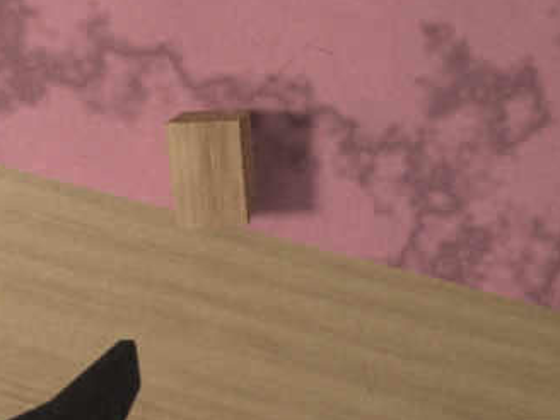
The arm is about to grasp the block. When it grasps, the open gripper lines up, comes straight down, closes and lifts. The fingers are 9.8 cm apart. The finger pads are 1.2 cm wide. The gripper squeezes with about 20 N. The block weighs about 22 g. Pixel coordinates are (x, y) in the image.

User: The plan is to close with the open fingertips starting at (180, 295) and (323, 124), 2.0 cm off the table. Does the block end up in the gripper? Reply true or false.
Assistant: false
